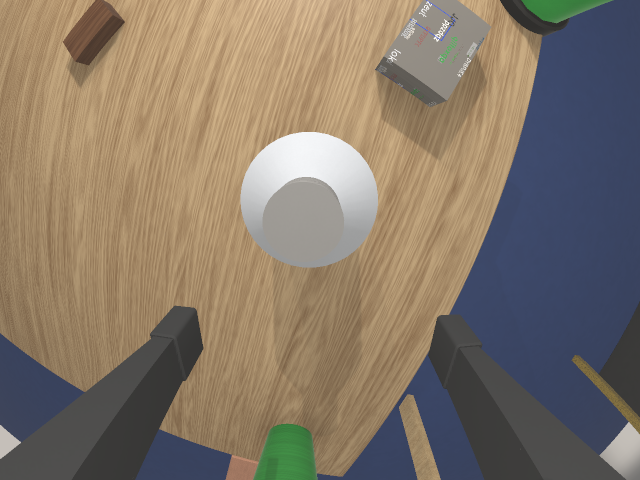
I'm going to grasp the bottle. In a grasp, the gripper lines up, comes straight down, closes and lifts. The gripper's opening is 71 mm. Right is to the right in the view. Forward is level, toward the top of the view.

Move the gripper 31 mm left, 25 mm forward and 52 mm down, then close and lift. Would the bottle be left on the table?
Yes

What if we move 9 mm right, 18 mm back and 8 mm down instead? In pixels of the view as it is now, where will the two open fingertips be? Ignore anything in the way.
[240, 361] and [439, 362]

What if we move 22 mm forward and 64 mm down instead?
[243, 215] and [393, 220]

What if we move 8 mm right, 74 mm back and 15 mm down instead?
[259, 438] and [407, 438]

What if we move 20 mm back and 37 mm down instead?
[236, 322] and [399, 327]

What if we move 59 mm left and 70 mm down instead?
[150, 253] and [272, 259]

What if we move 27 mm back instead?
[215, 391] and [417, 397]
